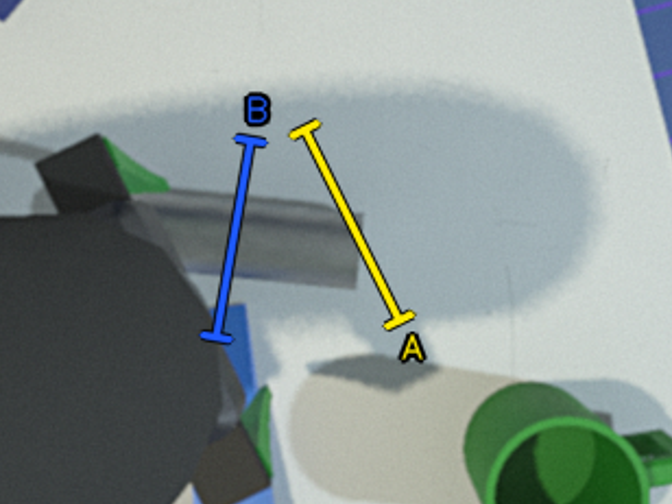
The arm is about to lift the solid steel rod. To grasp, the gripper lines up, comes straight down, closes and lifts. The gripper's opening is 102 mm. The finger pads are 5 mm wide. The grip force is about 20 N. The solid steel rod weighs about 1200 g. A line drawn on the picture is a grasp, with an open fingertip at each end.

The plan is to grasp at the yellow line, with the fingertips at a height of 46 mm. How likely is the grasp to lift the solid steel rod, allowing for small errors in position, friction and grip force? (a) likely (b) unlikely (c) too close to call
b
